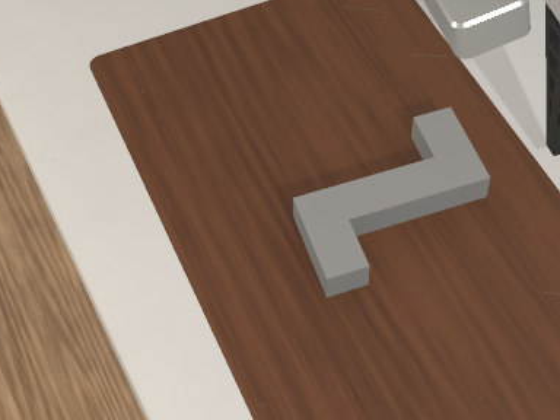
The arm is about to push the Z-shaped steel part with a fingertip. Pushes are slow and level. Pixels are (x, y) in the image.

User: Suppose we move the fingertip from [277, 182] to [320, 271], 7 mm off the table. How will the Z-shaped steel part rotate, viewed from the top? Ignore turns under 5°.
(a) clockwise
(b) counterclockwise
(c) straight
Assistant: b
